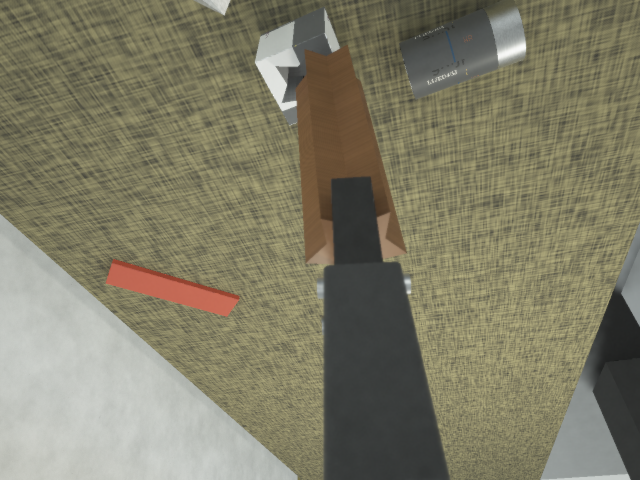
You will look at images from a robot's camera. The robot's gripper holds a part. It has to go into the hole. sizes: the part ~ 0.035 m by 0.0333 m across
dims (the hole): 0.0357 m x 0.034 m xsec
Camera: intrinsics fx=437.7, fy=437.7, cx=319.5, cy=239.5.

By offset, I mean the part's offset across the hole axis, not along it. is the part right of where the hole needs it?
yes
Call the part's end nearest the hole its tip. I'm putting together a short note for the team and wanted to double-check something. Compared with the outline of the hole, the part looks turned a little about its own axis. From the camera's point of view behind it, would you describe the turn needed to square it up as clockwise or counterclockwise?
Counterclockwise
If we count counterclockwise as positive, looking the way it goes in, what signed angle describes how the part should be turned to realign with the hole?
19°
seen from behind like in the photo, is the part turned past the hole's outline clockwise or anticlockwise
clockwise
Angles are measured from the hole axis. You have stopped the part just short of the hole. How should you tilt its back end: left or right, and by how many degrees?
Left, 4°
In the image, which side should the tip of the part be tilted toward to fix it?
Right
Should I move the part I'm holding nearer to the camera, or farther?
I should move it farther.
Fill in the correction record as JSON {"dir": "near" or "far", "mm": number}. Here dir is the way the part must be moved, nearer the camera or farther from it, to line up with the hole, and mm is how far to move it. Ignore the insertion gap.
{"dir": "far", "mm": 9}
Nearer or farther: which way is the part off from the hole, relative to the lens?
Nearer
